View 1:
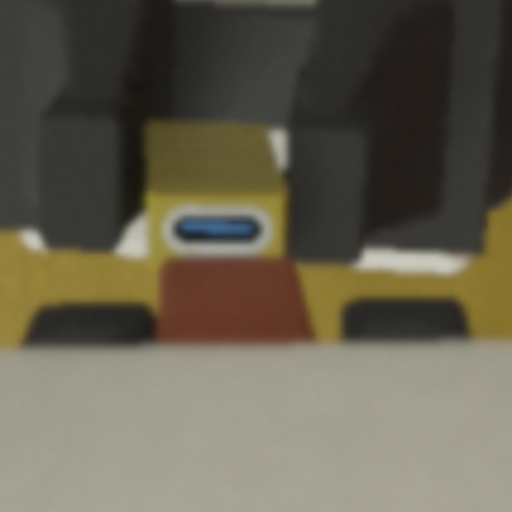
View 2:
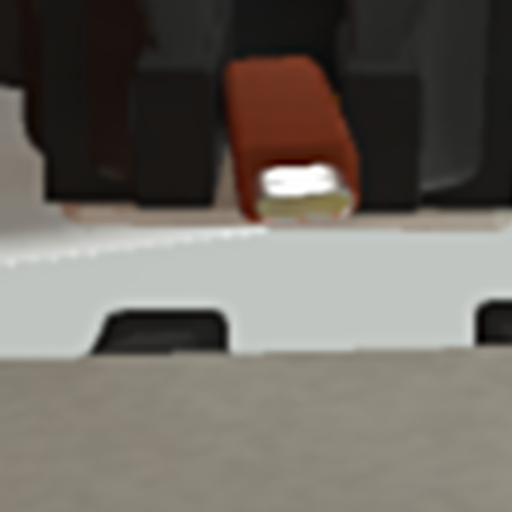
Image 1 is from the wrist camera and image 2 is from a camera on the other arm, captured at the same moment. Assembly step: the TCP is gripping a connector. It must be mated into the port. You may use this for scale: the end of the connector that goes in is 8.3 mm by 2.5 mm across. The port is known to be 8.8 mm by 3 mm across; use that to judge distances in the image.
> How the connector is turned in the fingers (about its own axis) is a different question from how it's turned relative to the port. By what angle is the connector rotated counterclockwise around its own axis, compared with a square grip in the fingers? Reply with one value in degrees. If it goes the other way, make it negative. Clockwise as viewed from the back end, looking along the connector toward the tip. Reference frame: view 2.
-4
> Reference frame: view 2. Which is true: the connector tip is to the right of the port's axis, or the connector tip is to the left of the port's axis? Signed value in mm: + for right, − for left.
2.3
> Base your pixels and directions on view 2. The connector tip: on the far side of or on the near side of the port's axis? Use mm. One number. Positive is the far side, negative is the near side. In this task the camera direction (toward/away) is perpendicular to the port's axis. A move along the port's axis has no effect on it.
-5.8
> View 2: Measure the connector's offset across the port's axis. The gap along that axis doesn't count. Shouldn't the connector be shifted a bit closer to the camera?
No
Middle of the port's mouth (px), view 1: (217, 229)
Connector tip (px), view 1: (223, 268)
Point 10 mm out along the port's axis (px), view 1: (222, 263)
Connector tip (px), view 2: (303, 205)
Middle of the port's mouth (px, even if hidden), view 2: (327, 406)
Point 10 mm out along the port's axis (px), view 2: (315, 355)
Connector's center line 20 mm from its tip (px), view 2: (287, 146)
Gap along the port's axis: 29.2 mm
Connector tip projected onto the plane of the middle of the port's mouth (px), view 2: (339, 323)
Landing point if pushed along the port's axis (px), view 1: (207, 168)
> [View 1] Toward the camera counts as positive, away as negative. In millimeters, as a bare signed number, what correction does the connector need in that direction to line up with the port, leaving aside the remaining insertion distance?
-6.2
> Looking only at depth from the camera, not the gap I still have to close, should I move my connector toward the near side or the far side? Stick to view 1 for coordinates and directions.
Toward the far side.
